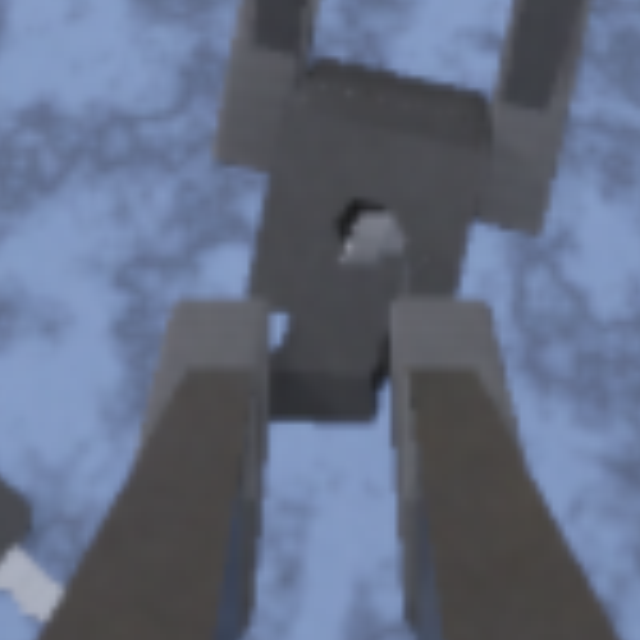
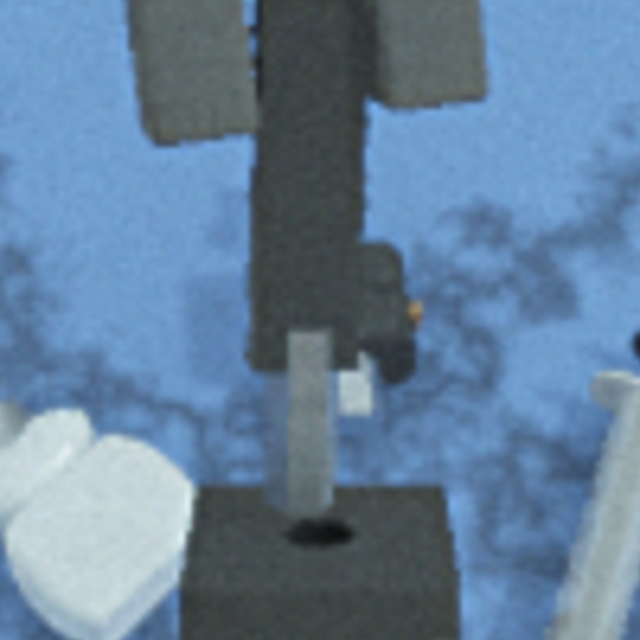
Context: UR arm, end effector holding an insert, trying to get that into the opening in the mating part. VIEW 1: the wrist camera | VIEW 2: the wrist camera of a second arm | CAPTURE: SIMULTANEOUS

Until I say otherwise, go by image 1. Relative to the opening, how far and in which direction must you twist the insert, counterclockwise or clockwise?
Twist it 11° clockwise.
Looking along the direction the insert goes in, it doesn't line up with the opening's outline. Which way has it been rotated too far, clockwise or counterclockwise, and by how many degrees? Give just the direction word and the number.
counterclockwise 11
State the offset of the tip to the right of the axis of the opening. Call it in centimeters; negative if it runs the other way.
+0.14
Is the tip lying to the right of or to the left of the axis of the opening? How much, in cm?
Right, 0.14 cm
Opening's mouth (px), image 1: [363, 228]
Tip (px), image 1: [377, 238]
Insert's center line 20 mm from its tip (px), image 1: [349, 315]
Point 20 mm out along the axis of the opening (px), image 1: [340, 304]
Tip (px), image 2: [299, 502]
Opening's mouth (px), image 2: [319, 533]
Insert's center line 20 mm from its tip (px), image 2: [306, 228]
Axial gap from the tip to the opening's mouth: 0.24 cm
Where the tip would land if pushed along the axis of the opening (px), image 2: [299, 534]
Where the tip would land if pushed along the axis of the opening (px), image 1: [380, 230]
